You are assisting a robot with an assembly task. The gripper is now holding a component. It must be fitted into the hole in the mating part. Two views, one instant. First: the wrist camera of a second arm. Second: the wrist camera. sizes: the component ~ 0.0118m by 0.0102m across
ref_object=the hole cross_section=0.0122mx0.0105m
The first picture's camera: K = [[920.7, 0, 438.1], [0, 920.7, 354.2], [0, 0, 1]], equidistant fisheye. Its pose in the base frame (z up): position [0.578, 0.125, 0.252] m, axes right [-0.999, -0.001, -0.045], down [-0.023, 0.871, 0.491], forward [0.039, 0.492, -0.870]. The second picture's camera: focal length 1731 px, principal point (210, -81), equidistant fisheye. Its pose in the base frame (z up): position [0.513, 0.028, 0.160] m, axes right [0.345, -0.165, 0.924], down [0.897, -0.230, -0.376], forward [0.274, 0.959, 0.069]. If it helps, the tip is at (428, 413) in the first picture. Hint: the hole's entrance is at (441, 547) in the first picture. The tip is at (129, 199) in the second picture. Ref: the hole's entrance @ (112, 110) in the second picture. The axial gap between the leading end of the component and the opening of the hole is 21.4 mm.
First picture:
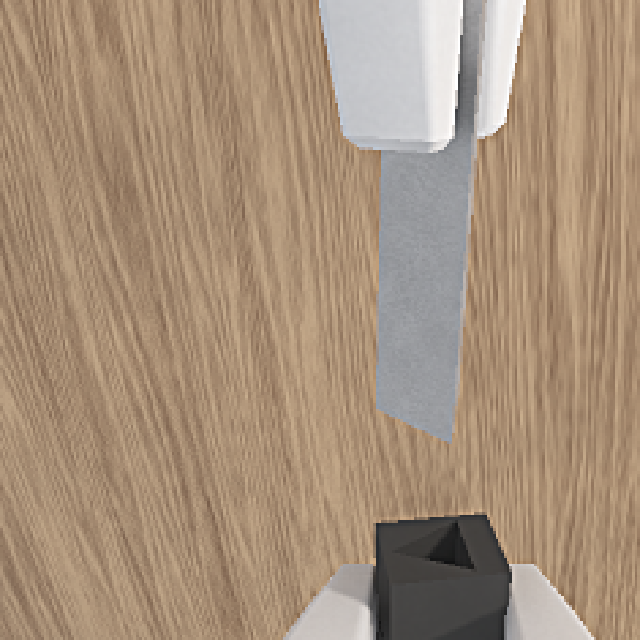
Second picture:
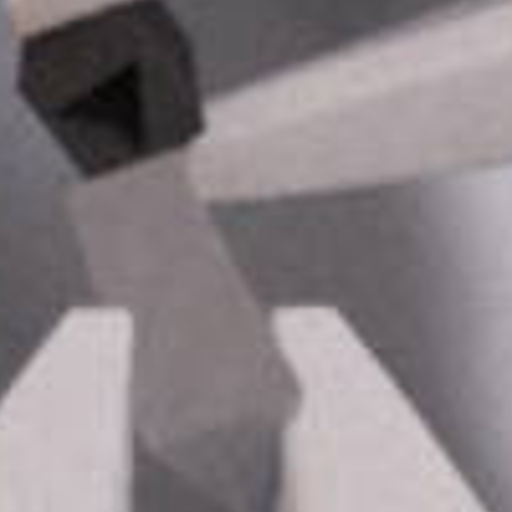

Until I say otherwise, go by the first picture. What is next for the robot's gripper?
Tilt the component's rear end 8° away from the viewer, pivoting on its tip. Twist it 17° anticlockwise, as seen from its rear end. Shift the component 2.2 mm to the right and 0.6 mm away from the viewer. Then slide it straight in.
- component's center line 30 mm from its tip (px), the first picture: (440, 194)
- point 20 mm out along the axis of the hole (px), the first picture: (445, 421)
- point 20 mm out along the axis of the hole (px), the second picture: (114, 178)
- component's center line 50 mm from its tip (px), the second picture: (221, 415)
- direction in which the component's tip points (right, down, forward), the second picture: [-0.18, -0.17, 0.97]
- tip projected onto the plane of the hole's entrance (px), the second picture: (124, 124)
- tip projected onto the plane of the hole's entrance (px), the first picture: (425, 549)
